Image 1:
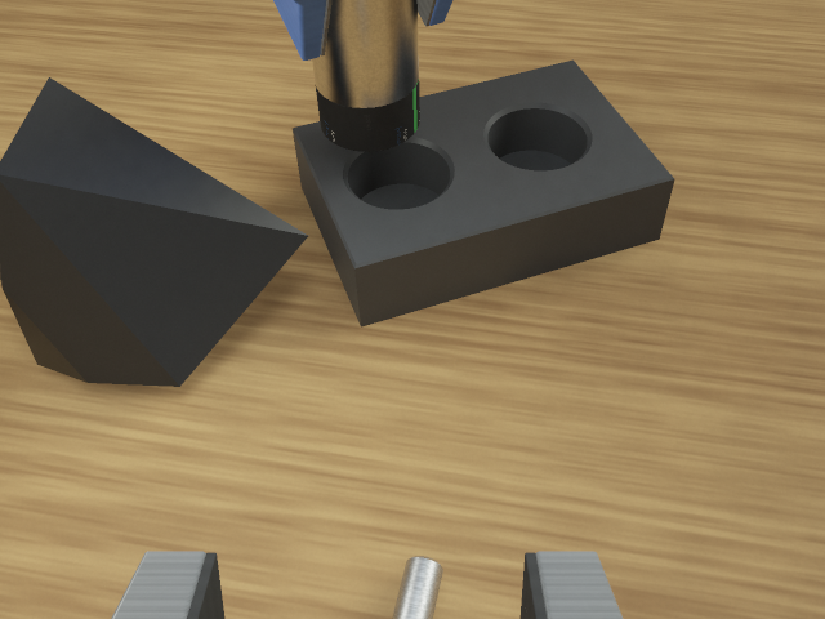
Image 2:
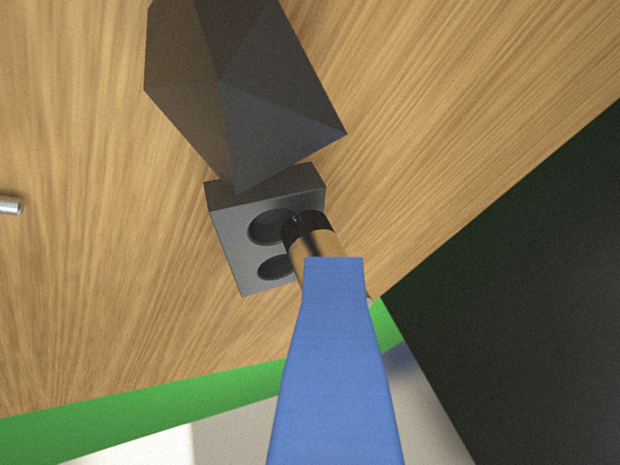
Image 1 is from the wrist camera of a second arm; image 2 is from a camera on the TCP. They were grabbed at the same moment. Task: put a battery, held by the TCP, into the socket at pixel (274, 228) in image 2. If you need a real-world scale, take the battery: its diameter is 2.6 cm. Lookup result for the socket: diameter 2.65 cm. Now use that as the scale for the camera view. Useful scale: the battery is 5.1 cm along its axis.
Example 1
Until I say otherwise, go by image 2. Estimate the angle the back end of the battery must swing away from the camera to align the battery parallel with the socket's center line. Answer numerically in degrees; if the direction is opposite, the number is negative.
0
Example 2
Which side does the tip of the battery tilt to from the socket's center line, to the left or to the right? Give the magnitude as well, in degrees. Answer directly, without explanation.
0 degrees
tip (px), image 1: x=370, y=120
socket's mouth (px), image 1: x=398, y=171
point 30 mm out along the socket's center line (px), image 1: x=393, y=71
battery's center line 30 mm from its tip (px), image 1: x=362, y=17
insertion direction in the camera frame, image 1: [0.03, 0.65, 0.76]
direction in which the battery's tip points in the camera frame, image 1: [0.03, 0.65, 0.76]
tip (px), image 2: x=303, y=227
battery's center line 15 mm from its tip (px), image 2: x=314, y=249
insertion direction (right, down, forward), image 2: [-0.36, -0.74, 0.57]
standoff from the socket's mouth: 7 mm
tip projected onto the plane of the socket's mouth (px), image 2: x=299, y=218
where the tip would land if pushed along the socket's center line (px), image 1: x=371, y=141
